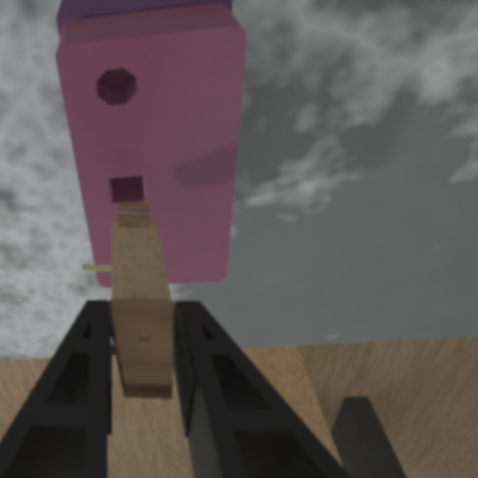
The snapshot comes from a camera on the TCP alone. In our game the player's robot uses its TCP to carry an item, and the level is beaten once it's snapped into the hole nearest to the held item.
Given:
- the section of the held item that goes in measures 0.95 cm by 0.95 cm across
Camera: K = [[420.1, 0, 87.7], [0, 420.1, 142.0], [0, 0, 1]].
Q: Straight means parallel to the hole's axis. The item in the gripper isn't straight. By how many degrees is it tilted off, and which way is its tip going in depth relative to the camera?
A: 17°, tip away from the camera
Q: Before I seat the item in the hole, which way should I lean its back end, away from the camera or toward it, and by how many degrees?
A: Away from the camera, by 17 degrees.
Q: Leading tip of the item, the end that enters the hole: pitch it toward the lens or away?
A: Toward the lens
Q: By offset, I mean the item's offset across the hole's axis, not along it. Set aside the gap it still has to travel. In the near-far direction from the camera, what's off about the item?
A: It's too far from the camera.
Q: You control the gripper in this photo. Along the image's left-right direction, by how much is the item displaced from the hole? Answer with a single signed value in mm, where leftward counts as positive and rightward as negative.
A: -1.1 mm
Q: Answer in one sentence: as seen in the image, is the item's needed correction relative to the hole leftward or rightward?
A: Its needed correction is leftward.
